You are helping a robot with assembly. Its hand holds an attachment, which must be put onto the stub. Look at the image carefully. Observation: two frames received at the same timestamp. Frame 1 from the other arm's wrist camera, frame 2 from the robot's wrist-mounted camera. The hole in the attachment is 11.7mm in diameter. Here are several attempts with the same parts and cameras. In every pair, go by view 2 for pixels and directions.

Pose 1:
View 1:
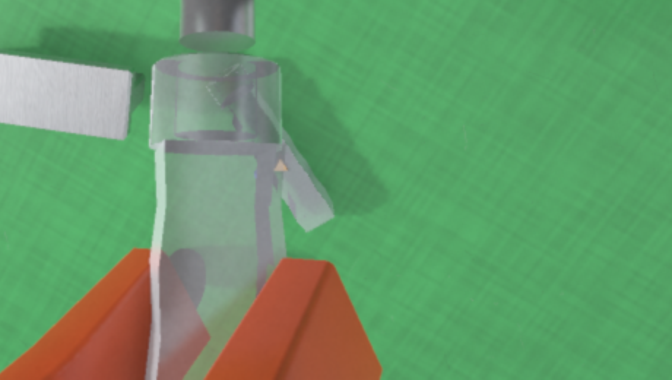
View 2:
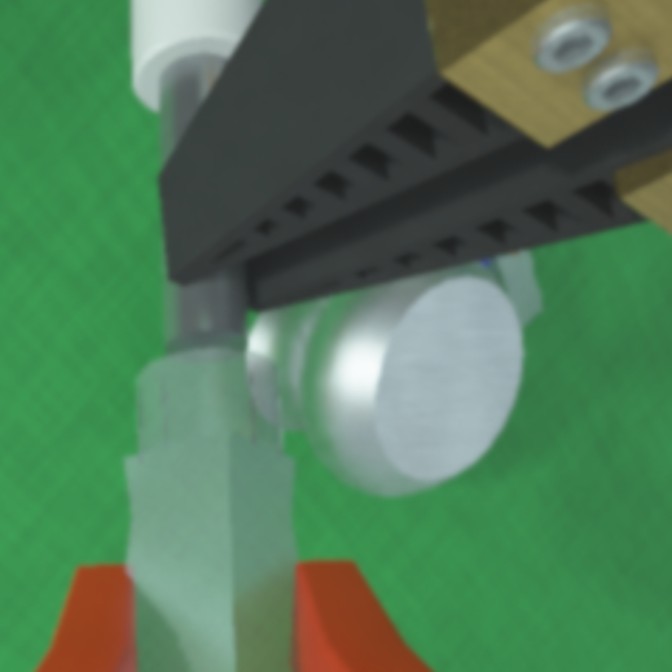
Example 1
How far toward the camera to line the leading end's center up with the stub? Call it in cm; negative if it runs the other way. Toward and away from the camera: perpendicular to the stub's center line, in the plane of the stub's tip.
0.00

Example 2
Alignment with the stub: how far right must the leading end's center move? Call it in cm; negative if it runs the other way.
0.00

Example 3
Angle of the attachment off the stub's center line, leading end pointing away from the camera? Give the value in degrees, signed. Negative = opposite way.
0
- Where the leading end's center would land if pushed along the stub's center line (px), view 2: (206, 347)

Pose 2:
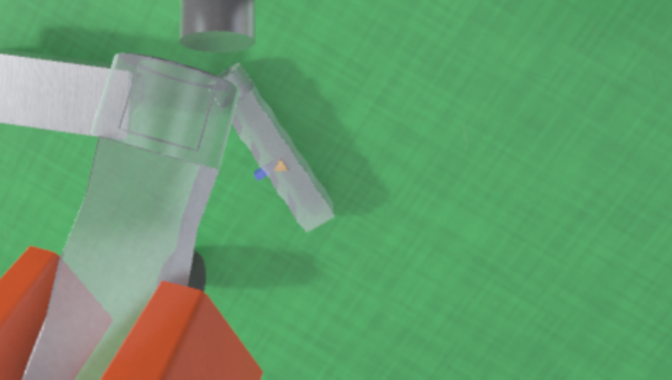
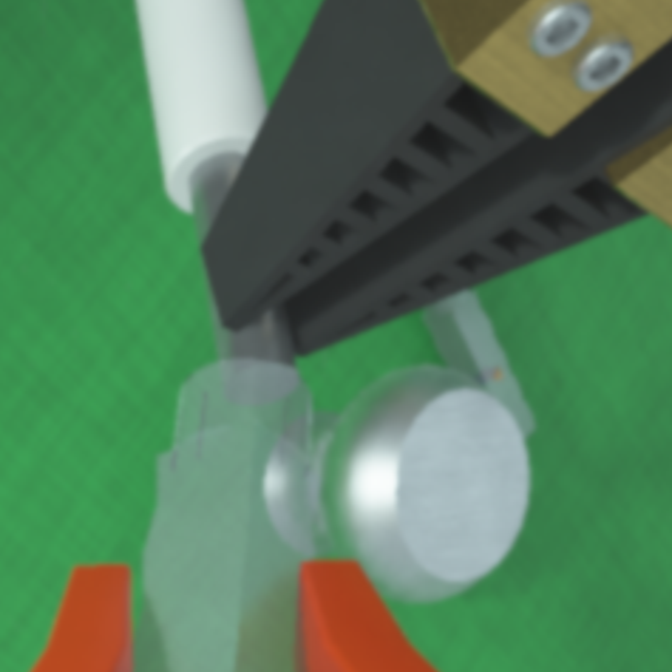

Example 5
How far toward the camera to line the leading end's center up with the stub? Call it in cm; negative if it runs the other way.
-0.50

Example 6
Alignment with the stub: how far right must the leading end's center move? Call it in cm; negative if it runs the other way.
0.26

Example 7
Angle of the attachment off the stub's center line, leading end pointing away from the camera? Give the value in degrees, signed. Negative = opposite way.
9
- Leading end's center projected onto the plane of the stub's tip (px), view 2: (239, 371)
